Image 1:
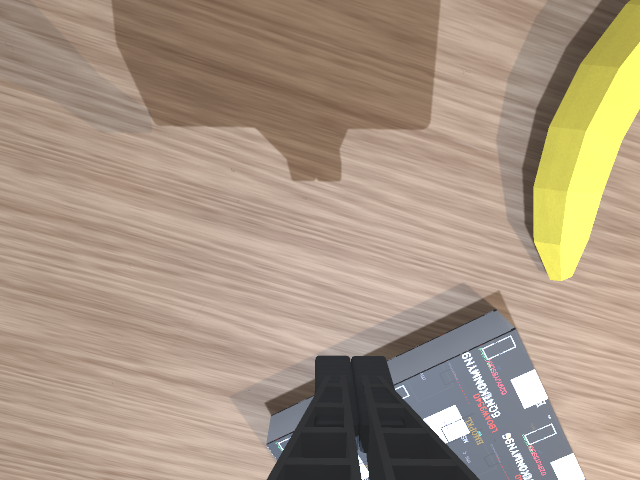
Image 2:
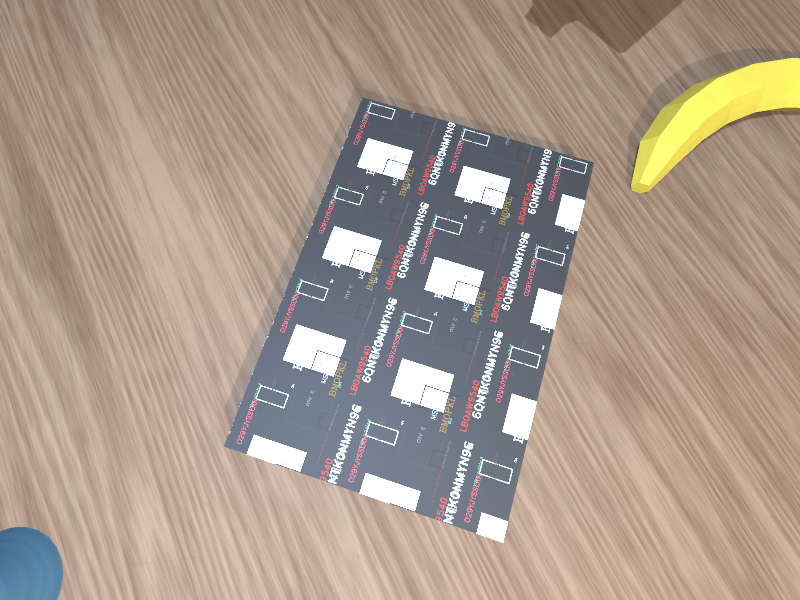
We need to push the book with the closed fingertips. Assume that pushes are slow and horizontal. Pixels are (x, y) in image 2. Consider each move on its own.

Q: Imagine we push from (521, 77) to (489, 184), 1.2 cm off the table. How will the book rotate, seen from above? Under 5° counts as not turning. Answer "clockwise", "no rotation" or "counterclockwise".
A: no rotation

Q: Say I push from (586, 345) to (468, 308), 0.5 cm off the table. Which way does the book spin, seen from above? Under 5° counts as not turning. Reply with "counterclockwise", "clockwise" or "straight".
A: straight

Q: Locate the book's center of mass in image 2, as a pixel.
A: (423, 298)

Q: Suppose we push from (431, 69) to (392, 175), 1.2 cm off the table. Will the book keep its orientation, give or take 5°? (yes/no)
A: no

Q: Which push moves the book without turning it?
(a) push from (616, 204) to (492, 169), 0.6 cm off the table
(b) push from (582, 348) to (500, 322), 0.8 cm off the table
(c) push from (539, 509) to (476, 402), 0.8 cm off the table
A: (b)

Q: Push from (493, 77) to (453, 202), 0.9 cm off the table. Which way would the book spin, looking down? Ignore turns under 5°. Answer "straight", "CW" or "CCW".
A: straight
